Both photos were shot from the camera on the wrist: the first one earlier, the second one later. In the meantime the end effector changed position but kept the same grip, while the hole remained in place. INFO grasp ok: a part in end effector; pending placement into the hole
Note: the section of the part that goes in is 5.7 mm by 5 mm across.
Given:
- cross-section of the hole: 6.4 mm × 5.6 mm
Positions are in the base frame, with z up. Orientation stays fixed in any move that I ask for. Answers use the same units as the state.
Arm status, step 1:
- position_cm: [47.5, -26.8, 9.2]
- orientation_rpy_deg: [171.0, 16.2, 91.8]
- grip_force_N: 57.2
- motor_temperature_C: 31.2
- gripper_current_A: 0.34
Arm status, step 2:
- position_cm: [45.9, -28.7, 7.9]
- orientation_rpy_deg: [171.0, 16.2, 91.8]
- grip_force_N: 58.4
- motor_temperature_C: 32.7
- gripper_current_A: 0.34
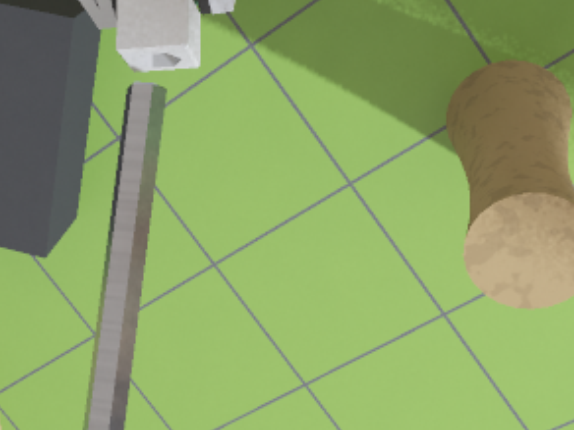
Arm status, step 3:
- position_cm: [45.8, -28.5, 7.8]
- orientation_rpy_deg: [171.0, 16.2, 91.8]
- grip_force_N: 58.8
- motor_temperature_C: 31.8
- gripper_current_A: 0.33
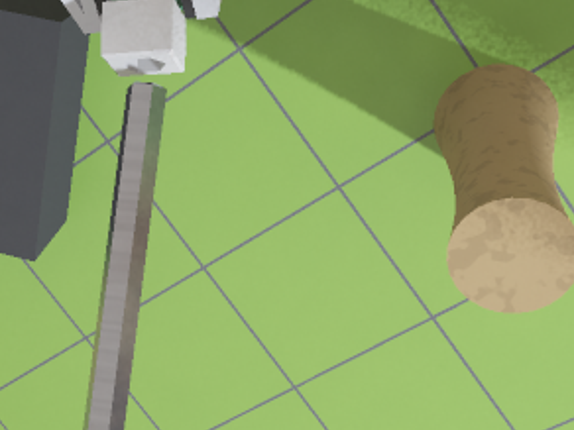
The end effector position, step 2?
[45.9, -28.7, 7.9]
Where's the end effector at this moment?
[45.8, -28.5, 7.8]
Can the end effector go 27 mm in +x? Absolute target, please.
[48.5, -28.5, 7.8]
